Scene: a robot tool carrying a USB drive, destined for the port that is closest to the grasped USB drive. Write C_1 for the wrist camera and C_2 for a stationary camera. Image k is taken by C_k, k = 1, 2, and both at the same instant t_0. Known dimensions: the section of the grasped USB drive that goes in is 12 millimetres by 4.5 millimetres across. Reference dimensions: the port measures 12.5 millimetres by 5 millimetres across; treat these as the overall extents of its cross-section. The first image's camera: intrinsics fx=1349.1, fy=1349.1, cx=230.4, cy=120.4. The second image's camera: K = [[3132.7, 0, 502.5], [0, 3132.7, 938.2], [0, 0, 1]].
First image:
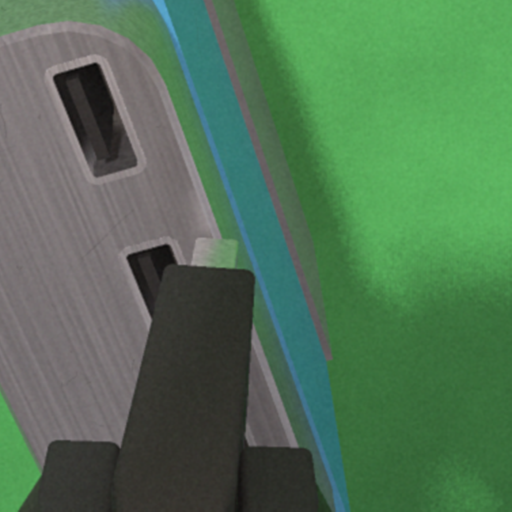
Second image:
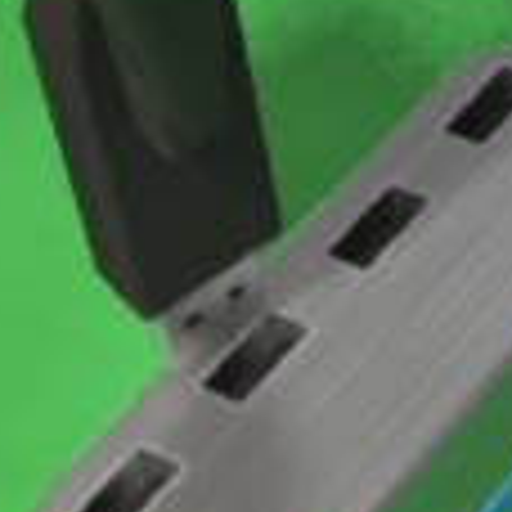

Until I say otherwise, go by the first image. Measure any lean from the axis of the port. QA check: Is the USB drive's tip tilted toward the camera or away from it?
The tip is tilted 9° away from the camera.
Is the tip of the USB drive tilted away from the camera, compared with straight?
Yes
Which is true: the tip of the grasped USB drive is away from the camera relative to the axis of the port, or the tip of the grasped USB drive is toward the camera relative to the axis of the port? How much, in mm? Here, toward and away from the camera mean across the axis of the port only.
Toward, 1.5 mm
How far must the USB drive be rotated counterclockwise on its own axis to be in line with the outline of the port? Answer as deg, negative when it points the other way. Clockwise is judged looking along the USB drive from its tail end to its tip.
20
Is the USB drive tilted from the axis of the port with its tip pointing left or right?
Right
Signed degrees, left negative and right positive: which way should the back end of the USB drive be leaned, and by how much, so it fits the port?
+6°
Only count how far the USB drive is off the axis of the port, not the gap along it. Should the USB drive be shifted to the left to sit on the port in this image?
Yes
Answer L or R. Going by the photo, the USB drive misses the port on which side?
R
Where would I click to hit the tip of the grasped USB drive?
[214, 288]
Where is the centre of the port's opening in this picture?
[165, 294]
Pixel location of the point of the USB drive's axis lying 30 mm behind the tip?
[190, 442]
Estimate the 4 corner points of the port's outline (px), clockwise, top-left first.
[124, 254], [169, 242], [205, 332], [161, 344]
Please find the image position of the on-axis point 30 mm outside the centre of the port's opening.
[164, 490]
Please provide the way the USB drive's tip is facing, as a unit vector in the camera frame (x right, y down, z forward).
[0.06, -0.33, 0.94]
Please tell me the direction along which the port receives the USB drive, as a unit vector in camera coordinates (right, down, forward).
[-0.04, -0.47, 0.88]
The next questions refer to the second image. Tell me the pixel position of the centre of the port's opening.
[255, 357]
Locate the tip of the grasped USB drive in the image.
[210, 327]
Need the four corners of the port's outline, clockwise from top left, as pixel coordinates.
[270, 311], [311, 329], [240, 404], [198, 386]
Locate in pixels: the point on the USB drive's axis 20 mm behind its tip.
[177, 198]
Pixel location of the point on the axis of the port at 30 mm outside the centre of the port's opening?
[228, 117]
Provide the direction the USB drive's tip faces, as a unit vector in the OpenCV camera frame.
[0.07, 0.44, 0.90]
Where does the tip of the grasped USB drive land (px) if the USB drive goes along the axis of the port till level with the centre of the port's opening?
[211, 336]
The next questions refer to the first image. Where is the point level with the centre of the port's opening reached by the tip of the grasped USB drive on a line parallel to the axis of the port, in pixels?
[214, 282]
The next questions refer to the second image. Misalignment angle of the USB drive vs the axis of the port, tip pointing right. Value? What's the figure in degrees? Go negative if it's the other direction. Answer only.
4
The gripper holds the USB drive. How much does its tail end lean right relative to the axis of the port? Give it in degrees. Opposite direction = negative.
-4
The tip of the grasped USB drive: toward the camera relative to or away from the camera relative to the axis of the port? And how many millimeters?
Away, 3.6 mm
